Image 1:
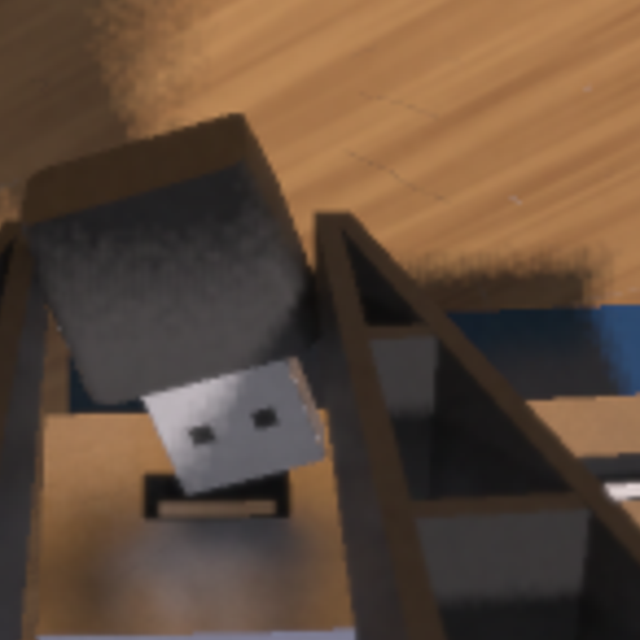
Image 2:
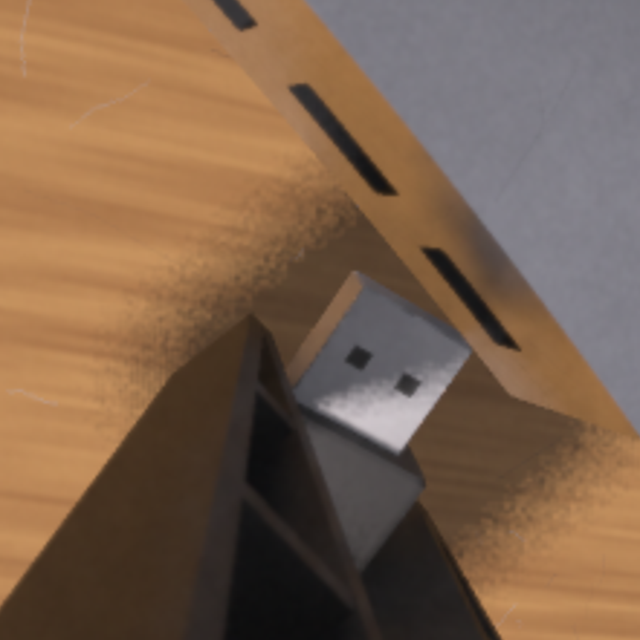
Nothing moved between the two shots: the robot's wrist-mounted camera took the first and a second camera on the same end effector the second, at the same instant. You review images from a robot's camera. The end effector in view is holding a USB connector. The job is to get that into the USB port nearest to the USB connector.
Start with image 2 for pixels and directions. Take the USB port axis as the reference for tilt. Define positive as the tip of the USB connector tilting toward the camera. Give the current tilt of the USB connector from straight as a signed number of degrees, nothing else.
24.5

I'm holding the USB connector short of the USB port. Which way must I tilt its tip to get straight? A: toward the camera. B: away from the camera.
B

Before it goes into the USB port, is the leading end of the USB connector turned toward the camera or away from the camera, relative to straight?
toward

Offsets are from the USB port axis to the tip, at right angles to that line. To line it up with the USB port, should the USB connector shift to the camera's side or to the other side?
the other side

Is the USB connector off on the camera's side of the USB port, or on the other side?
the camera's side

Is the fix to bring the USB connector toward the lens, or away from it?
Away from the lens, 1.3 mm.

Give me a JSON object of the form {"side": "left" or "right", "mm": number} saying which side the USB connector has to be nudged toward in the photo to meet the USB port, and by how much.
{"side": "right", "mm": 2.9}

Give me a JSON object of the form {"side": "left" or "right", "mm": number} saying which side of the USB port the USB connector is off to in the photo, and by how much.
{"side": "left", "mm": 2.9}

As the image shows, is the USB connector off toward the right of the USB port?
No

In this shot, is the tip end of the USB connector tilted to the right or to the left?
It's tilted to the left.
